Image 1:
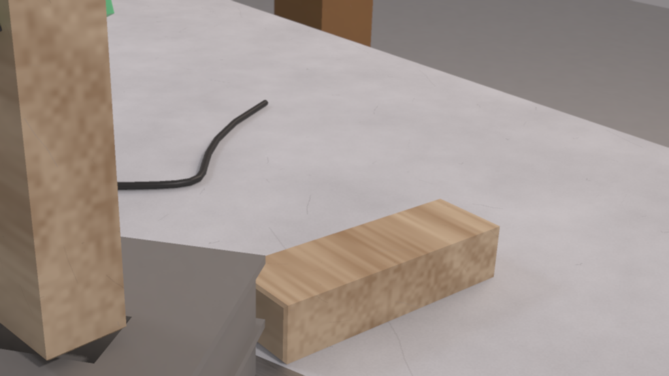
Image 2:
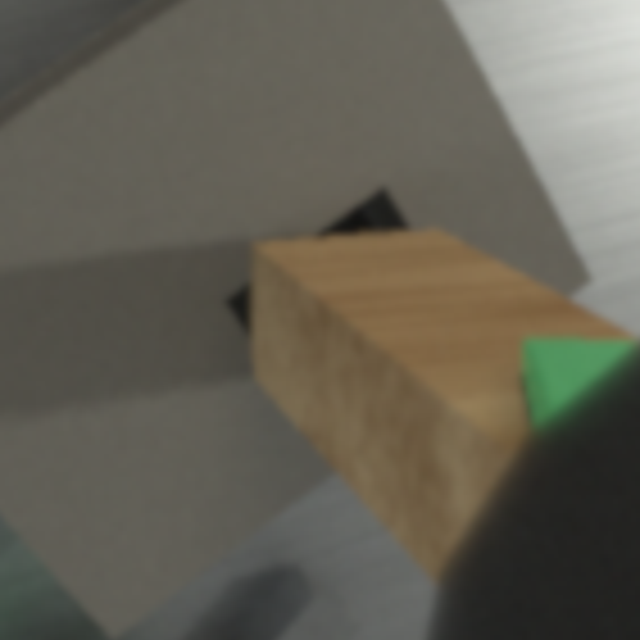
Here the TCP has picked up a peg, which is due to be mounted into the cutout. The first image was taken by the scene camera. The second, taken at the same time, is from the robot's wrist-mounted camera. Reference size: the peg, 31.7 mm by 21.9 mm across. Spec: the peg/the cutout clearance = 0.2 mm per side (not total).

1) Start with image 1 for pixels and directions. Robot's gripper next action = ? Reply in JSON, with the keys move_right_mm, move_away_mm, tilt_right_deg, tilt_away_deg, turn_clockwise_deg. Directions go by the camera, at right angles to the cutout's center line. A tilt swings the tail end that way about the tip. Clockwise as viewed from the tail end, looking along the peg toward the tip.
{"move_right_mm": 0.1, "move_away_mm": 0.0, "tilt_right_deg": 0, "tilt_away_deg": 0, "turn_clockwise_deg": -32}
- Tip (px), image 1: (54, 320)
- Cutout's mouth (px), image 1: (55, 330)
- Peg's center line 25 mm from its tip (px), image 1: (45, 232)
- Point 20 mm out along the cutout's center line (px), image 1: (48, 260)
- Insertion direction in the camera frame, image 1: [-0.04, 0.92, 0.39]
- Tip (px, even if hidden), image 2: (344, 300)
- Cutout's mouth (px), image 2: (339, 295)
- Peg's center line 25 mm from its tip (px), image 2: (403, 345)
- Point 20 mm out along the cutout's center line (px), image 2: (383, 330)
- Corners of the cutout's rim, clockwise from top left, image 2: (224, 300), (385, 185), (447, 291), (295, 403)
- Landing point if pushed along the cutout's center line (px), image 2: (338, 295)
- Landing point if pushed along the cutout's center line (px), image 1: (55, 330)

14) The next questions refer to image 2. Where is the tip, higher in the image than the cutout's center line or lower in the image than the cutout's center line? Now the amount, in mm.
0.0 mm

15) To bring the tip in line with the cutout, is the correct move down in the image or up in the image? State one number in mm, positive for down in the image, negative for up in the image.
0.0

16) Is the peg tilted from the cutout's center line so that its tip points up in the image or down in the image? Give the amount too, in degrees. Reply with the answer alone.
0.0 degrees
